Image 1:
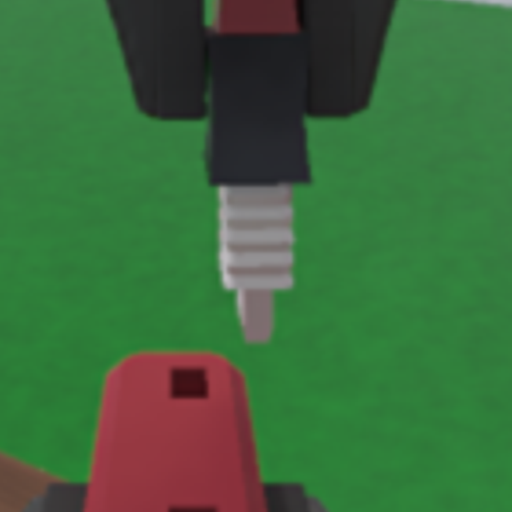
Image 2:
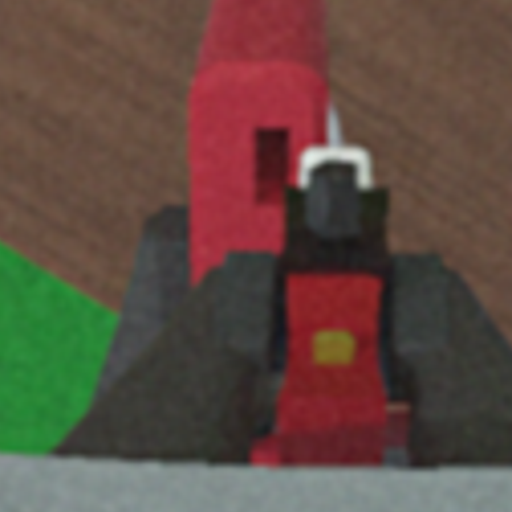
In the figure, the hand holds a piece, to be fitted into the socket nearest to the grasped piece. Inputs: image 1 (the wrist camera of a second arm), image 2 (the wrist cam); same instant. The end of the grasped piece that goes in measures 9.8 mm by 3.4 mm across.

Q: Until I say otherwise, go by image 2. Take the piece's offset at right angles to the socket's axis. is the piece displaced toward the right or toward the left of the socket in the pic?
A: toward the right
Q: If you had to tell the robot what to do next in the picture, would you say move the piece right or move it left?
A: I'd say move it left.
